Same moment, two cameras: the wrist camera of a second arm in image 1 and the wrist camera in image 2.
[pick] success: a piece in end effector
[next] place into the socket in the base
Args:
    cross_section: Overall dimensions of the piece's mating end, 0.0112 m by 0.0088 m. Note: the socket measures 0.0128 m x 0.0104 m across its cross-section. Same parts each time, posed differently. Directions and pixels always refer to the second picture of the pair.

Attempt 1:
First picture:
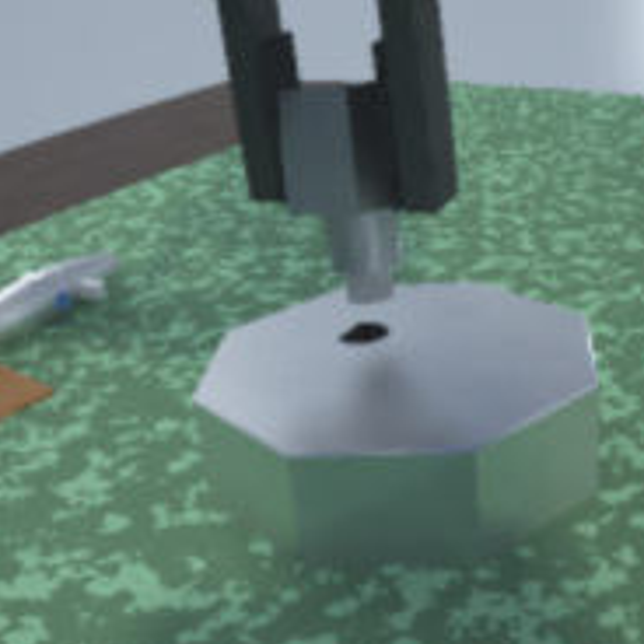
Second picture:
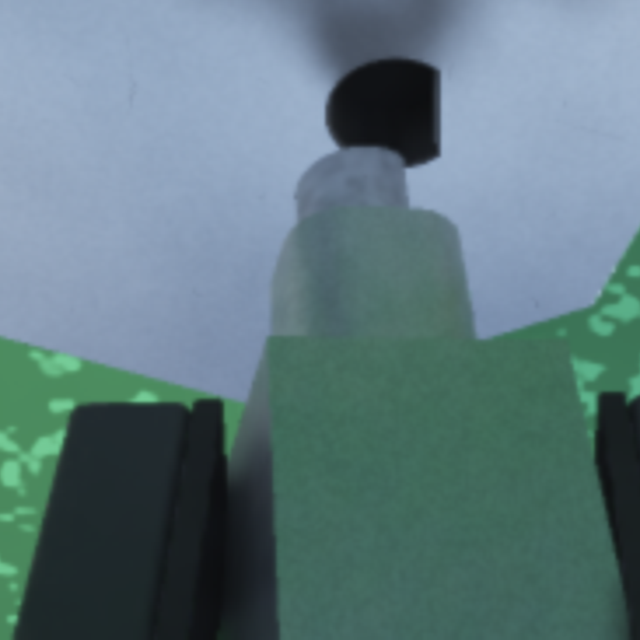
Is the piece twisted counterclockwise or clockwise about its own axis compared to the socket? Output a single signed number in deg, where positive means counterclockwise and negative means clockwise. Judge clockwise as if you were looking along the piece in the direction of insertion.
-13
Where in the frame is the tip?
(356,185)
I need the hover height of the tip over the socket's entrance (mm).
9.3

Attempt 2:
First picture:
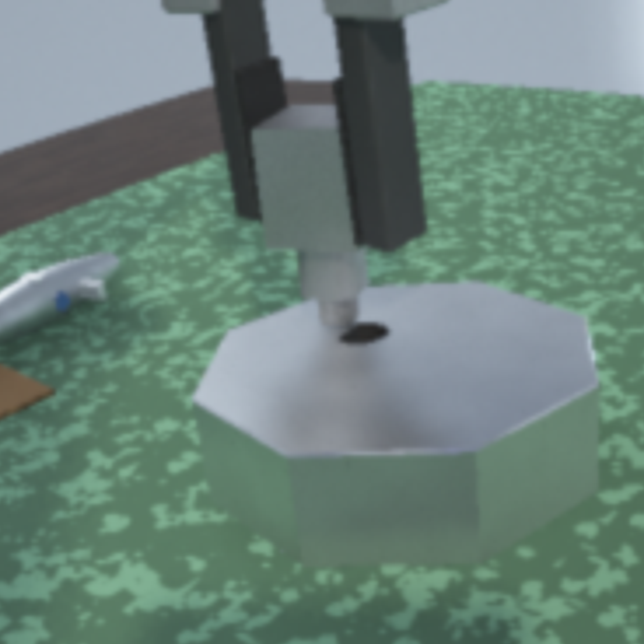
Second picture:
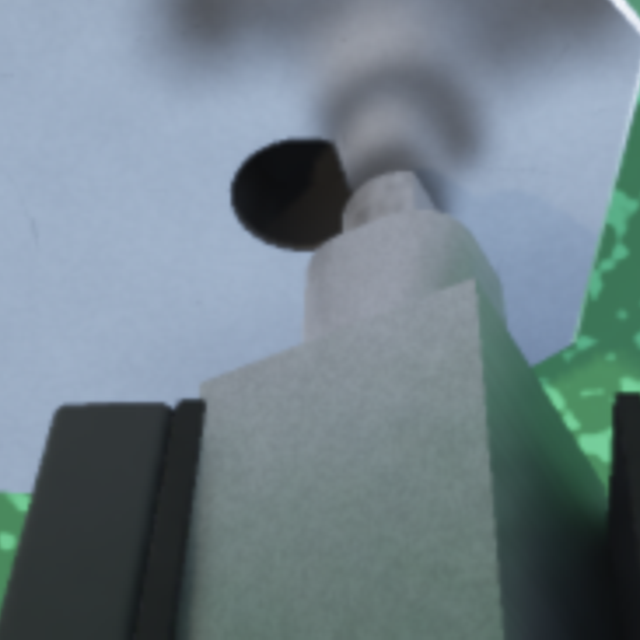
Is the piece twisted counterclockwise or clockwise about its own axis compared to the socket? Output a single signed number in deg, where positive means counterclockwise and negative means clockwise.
+11
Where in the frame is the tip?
(403,216)
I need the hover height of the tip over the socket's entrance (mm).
1.7
